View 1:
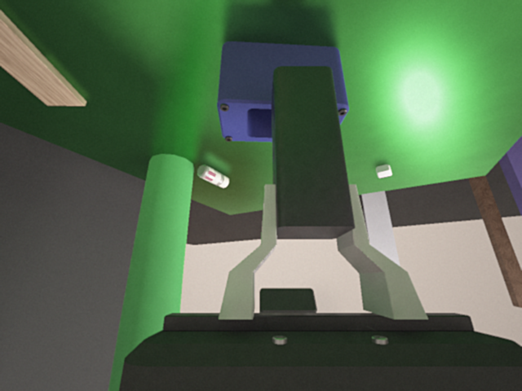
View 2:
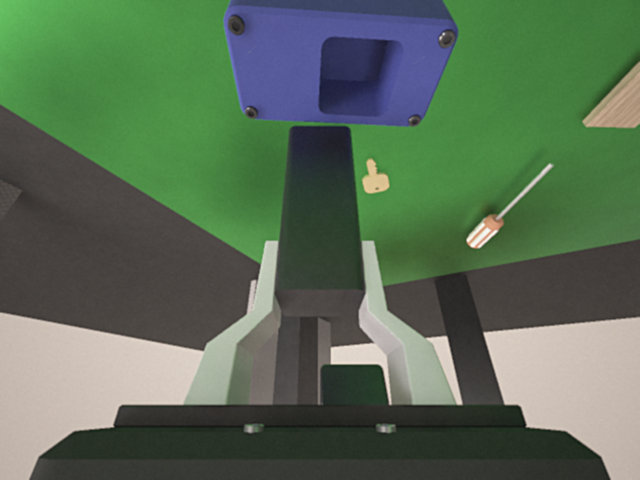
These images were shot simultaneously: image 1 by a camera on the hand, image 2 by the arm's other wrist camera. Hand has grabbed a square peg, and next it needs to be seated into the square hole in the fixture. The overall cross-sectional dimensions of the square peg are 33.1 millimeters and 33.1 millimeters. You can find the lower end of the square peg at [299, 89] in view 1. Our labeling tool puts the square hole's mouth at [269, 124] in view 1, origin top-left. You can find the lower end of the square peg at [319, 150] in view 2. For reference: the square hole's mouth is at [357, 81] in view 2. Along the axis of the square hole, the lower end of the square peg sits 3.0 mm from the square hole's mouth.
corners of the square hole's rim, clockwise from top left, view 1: [246, 108], [295, 109], [287, 138], [246, 137]
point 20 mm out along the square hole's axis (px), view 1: [269, 146]
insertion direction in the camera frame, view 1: [0.00, -0.94, 0.35]
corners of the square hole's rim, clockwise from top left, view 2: [321, 35], [406, 41], [385, 117], [317, 113]
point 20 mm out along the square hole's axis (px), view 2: [360, 108]
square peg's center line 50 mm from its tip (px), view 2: [319, 223]
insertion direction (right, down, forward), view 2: [0.00, -0.86, 0.52]
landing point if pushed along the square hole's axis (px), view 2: [319, 147]
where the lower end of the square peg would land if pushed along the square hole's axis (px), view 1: [298, 86]

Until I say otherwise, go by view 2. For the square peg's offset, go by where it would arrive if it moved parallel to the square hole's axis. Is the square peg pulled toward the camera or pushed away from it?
pushed

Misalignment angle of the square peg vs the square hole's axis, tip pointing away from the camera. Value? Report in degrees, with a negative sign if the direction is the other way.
0.0

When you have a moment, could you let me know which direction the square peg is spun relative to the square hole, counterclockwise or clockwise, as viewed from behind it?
Counterclockwise

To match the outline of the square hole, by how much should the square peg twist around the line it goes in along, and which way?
Clockwise, 3.2°.

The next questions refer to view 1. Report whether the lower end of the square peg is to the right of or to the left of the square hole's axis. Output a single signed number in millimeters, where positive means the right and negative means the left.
+21.3

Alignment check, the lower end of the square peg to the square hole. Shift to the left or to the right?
left
